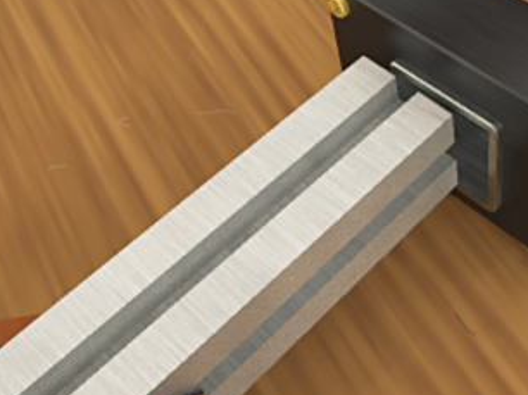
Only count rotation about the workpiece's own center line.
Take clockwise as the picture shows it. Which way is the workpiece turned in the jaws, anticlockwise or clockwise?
clockwise
